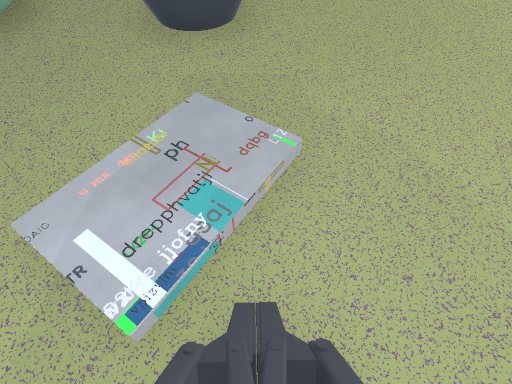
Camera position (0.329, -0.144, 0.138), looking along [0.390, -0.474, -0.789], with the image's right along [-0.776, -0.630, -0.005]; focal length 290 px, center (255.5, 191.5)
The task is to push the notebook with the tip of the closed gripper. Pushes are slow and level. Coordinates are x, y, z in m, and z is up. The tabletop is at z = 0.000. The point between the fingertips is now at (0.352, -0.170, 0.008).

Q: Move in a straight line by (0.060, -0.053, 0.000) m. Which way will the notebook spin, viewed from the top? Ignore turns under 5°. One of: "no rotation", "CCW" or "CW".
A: CCW
